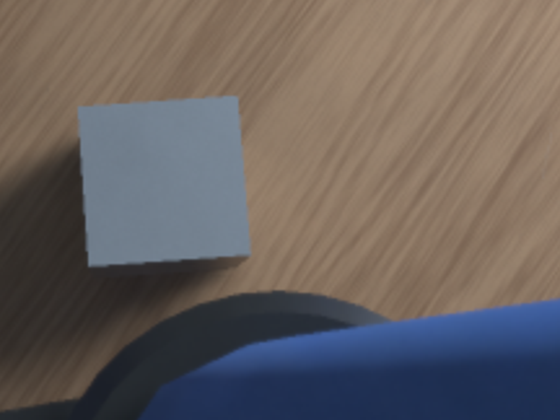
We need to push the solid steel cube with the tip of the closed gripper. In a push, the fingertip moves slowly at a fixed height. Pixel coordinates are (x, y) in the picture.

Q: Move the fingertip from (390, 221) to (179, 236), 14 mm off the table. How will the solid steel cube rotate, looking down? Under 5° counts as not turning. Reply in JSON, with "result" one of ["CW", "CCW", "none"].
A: {"result": "CW"}
